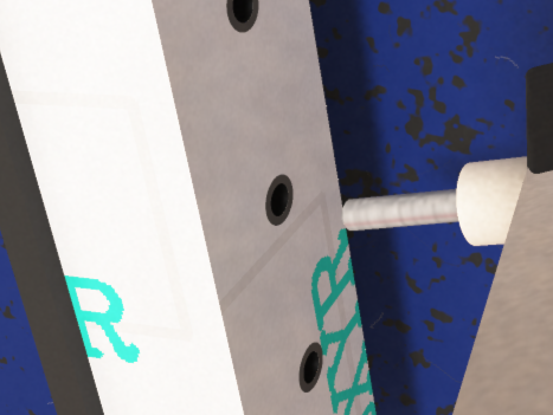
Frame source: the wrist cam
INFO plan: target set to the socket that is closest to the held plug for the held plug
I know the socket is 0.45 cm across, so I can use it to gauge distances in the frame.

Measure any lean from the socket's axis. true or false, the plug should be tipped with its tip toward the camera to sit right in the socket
true
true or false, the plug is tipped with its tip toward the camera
false
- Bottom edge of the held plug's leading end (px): (347,226)
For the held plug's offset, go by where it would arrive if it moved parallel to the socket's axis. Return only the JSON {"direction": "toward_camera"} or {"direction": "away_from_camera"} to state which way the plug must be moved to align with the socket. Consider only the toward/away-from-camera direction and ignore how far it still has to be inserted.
{"direction": "away_from_camera"}
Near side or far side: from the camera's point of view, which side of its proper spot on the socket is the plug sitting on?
Near side
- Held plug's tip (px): (347,215)
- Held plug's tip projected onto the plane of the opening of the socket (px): (261,208)
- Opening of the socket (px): (279,199)
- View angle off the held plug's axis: 58°
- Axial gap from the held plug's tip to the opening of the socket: 12.7 mm
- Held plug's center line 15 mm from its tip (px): (451,205)
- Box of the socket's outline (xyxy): [270, 183, 288, 216]
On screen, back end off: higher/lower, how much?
Higher, 8°
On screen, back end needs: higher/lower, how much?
Lower, 8°
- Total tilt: 10°
